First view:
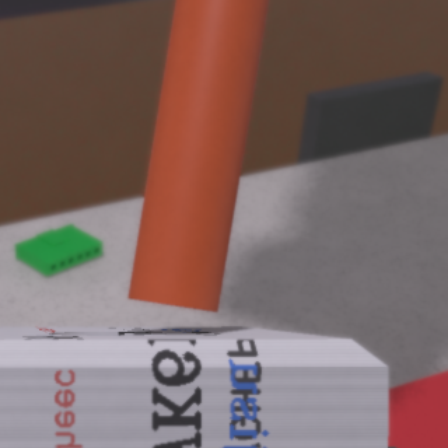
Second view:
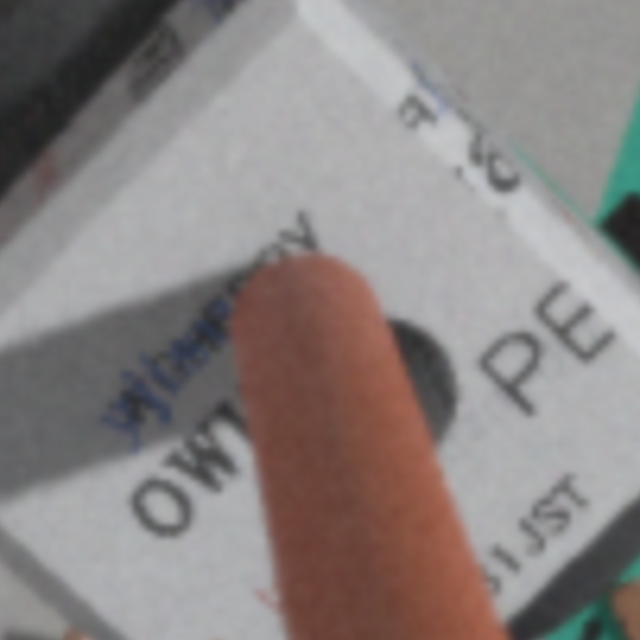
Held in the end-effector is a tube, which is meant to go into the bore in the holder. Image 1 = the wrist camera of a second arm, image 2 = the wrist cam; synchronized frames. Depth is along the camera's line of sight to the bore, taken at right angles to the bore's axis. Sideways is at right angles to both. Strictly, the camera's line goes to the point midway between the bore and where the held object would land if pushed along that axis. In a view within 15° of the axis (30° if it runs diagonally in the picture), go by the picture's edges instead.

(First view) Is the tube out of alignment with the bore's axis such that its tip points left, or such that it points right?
Left
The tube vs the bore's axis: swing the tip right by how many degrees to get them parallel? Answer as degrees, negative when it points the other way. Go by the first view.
9
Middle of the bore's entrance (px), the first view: (100, 333)
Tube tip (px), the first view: (172, 305)
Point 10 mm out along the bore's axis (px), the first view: (100, 216)
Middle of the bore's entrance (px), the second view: (374, 399)
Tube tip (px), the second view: (306, 328)
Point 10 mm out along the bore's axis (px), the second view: (407, 464)
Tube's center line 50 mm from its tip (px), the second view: (373, 568)
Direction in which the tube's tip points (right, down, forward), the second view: [0.01, -0.28, 0.96]
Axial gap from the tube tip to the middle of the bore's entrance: 2.4 mm
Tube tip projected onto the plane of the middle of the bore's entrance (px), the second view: (299, 314)
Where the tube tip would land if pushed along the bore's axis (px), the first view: (172, 333)
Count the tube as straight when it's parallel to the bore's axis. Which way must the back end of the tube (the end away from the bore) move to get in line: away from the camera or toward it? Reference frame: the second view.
Away from the camera
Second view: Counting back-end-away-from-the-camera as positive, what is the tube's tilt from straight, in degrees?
-9 degrees
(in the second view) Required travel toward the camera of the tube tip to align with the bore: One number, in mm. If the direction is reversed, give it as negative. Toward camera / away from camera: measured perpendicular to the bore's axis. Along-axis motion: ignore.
-5.9
